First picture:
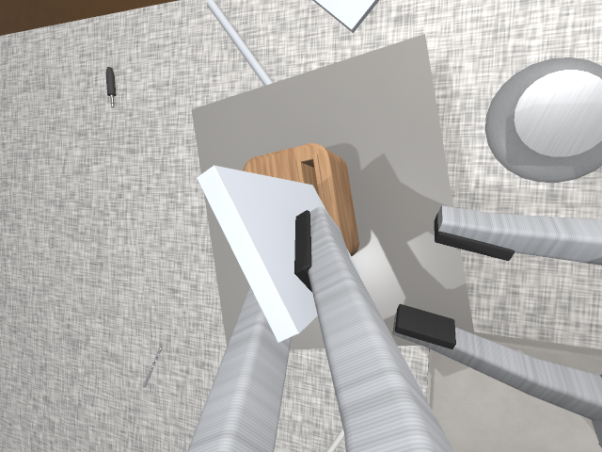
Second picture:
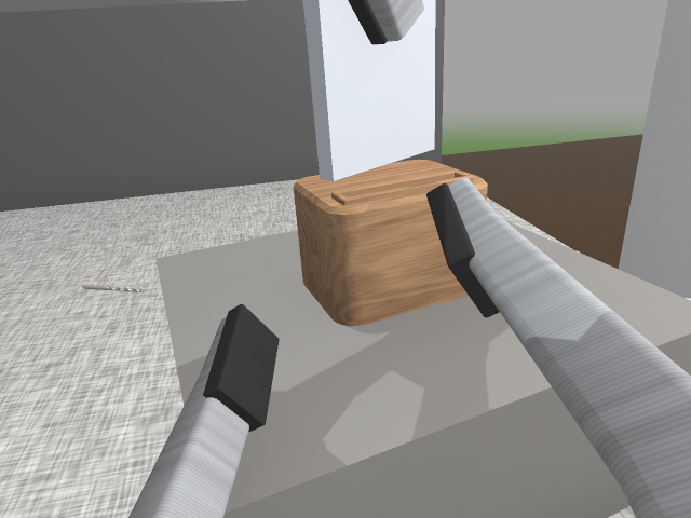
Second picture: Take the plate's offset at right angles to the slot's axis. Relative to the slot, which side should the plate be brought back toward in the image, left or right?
Right
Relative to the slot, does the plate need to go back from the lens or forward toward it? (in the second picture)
Back from the lens, 16.1 mm.
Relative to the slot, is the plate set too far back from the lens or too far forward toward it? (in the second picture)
Too far forward toward the lens, 16.1 mm.
